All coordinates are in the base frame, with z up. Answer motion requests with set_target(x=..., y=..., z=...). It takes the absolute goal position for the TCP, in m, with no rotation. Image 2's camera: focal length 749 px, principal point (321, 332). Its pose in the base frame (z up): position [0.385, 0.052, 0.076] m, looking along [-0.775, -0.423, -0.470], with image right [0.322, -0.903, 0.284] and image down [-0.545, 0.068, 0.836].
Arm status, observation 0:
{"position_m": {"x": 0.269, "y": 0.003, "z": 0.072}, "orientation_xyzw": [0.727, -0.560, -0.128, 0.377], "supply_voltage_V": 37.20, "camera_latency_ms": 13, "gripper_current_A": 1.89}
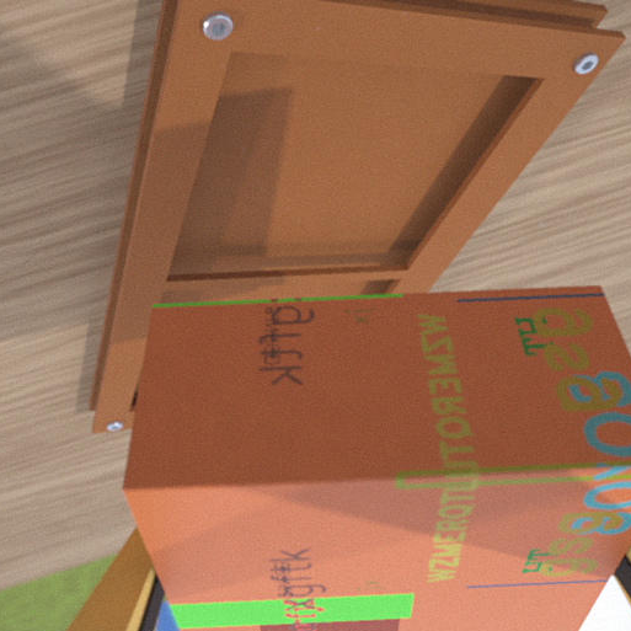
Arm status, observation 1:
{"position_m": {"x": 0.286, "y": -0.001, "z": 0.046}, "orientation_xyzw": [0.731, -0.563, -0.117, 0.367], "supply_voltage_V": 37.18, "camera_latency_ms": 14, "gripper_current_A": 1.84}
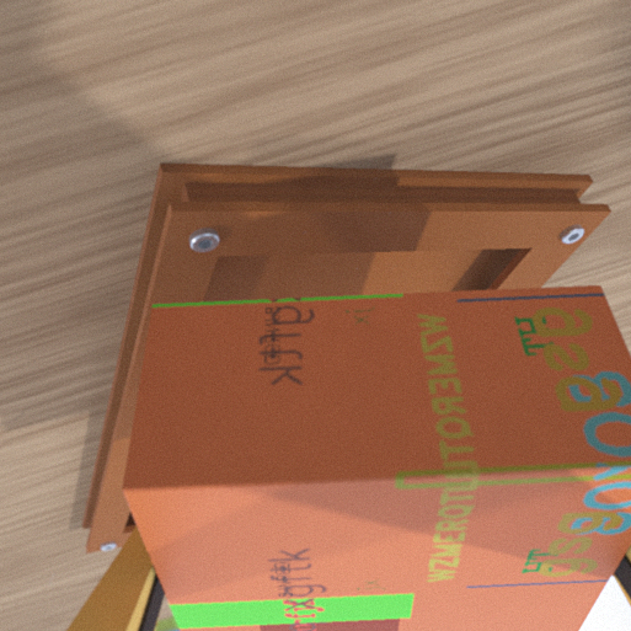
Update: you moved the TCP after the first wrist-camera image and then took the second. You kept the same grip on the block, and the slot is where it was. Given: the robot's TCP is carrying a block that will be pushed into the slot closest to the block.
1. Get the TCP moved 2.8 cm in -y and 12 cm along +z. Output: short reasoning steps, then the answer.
Now at {"x": 0.286, "y": -0.001, "z": 0.046}
Move by {"x": 0.000, "y": -0.028, "z": 0.120}
x: 0.286 + 0.000 = 0.286
y: -0.001 - 0.028 = -0.029
z: 0.046 + 0.120 = 0.166
Final answer: set_target(x=0.286, y=-0.029, z=0.166)

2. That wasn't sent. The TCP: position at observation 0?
{"x": 0.269, "y": 0.003, "z": 0.072}
